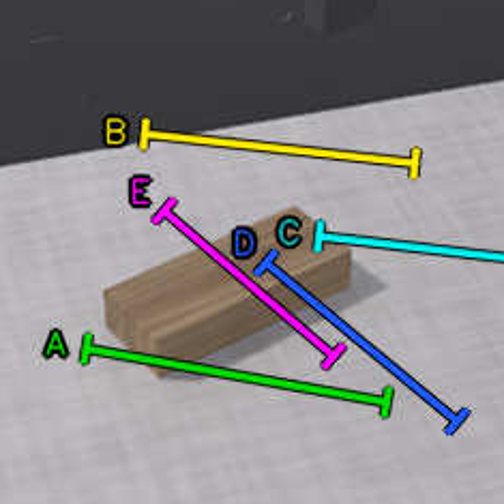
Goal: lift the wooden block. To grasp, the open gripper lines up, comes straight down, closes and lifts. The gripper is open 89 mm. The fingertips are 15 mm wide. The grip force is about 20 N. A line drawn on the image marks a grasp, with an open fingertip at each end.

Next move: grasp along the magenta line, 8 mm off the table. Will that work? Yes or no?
Yes
